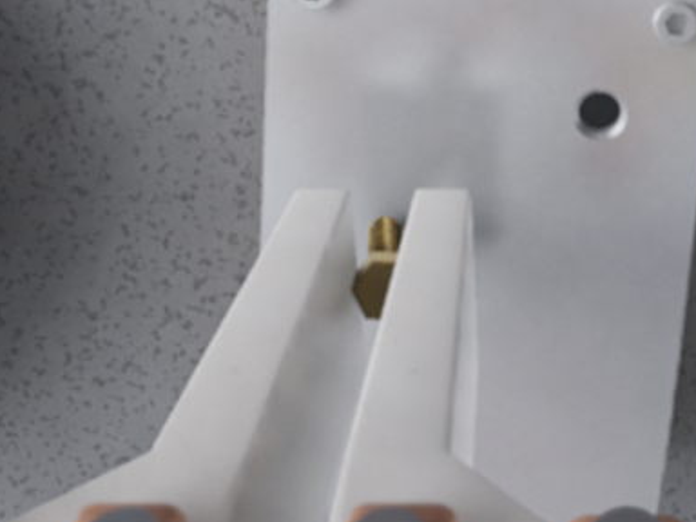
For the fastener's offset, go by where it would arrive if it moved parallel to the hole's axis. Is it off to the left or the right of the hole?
left
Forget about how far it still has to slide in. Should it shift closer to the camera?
Yes
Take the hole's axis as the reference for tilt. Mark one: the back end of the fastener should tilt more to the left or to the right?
left
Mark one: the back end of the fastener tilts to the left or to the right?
right
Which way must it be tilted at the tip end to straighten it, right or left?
right
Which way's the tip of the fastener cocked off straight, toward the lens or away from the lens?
Away
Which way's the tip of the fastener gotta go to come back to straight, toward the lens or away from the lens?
Toward
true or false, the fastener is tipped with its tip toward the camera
false
